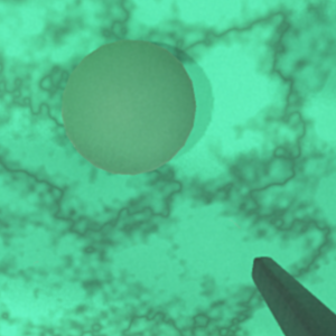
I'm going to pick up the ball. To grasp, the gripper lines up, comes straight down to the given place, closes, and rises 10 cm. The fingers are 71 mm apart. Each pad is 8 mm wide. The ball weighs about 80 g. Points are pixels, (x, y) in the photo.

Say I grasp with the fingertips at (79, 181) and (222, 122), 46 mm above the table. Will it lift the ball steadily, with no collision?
No.
